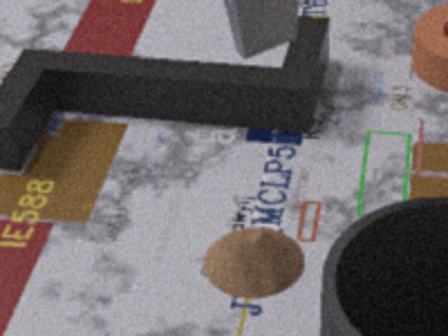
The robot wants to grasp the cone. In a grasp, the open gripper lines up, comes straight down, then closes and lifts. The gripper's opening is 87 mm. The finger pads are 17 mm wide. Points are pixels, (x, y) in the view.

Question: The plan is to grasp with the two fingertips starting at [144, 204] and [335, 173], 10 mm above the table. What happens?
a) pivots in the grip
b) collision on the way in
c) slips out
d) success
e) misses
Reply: e
